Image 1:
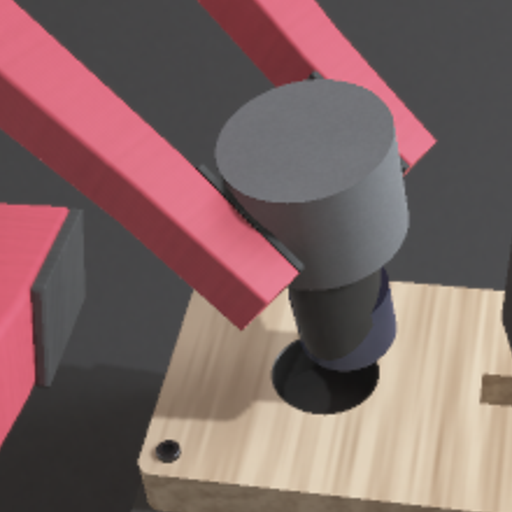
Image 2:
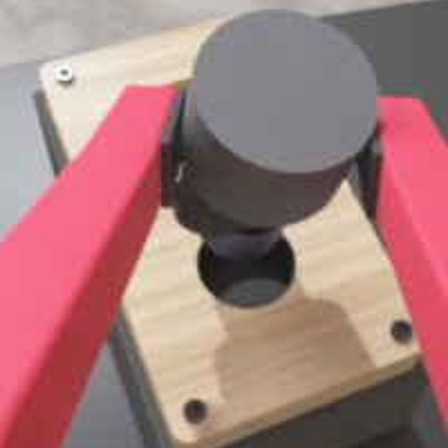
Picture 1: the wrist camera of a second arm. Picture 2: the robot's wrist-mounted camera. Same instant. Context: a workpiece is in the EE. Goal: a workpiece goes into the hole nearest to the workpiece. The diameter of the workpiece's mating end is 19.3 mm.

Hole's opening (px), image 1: (325, 372)
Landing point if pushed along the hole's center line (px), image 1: (350, 372)
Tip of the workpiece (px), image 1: (349, 334)
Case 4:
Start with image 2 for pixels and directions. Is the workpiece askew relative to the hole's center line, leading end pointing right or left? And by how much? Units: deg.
Left, 6°
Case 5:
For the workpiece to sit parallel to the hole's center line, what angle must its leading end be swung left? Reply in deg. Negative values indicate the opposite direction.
-6
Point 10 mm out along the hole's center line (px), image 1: (323, 339)
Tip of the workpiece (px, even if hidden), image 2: (238, 218)
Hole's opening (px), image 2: (246, 262)
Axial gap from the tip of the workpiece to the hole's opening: 11.5 mm
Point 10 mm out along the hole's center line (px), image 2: (249, 241)
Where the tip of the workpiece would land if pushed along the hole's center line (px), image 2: (235, 244)
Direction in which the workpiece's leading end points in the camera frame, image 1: [0.18, 0.60, 0.78]
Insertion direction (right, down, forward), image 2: [-0.09, 0.50, 0.86]
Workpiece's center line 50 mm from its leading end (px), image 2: (286, 90)
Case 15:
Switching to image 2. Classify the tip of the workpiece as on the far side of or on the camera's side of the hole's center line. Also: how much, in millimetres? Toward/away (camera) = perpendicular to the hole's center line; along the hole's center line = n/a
Far side, 4.2 mm
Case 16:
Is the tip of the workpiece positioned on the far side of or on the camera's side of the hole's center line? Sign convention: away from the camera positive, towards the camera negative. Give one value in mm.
4.2
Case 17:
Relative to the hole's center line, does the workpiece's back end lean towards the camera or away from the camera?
Towards
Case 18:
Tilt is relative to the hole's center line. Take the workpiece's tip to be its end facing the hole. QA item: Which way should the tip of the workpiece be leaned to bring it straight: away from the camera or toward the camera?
The tip should be leaned 4° toward the camera.
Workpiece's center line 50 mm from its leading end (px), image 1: (305, 142)
